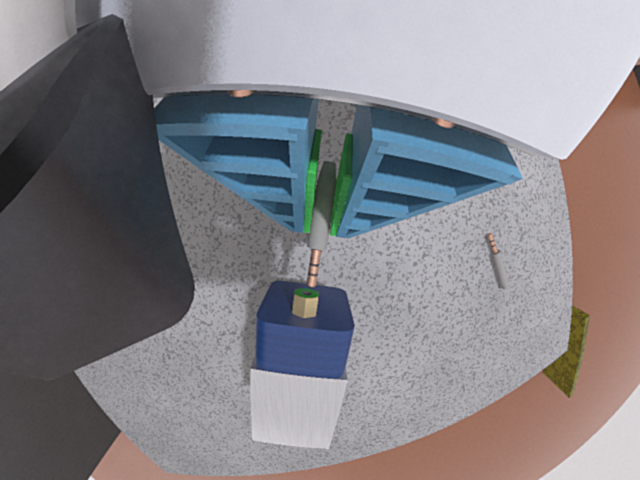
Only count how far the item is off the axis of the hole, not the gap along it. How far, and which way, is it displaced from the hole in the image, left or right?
1 mm right

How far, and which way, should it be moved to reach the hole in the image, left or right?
1 mm left

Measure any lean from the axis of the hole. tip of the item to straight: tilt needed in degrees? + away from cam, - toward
+3°
